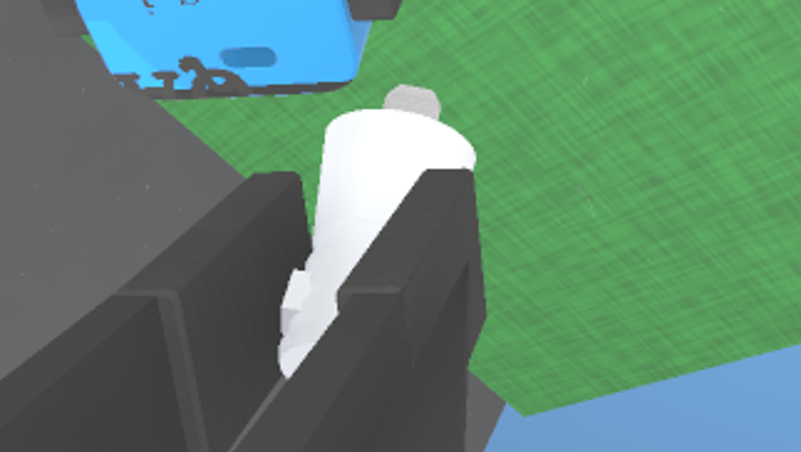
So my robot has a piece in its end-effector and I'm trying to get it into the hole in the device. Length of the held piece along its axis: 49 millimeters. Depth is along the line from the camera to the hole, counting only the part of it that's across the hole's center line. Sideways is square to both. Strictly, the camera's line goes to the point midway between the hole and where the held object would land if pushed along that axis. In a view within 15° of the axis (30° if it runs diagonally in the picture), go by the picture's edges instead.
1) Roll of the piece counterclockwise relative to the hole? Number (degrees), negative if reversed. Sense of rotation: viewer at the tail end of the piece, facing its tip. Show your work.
Across its tip, its midline runs from (396, 89) to (435, 96)
Matched to the hole, that would run from (397, 93) to (435, 92)
So it's rolled about 16° clockwise
Answer: -16

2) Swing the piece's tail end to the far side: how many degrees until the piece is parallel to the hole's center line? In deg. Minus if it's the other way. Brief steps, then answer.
Tip at (416, 93)
20 mm back along its center line: (389, 191)
If it were straight, that would be at (394, 190)
The difference has a component of 3.4 px to the far side
At about 5.22 px/mm, that's 3.4 / 5.22 = 0.7 mm
Its tail end leans asin(0.7 / 20) = 2° that way, so its tip points to the near side
Answer: -2

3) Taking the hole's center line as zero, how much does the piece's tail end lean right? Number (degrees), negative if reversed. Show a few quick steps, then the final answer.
Tip at (416, 93)
20 mm back along its center line: (389, 191)
If it were straight, that would be at (394, 190)
The difference has a component of 3.8 px left
At about 7.63 px/mm, that's 3.8 / 7.63 = 0.5 mm
Its tail end leans asin(0.5 / 20) = 1° that way, so its tip points right
Answer: -1

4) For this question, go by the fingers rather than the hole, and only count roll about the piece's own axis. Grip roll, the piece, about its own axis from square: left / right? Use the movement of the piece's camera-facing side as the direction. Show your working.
Across its tip, its midline runs from (396, 89) to (435, 96)
Square in the fingers, that would run from (397, 93) to (435, 92)
So it's rolled about 16° right
Answer: Right

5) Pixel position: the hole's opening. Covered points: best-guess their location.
(248, 58)

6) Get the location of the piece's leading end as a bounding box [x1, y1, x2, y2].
[396, 84, 435, 101]

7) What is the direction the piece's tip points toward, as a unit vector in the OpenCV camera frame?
[0.03, -0.70, 0.71]

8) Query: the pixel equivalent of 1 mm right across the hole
7.3

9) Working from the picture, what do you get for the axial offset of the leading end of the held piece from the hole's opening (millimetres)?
2.4 mm

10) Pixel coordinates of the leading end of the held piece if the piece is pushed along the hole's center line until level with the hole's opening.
(418, 82)

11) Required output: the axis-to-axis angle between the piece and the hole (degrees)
2°
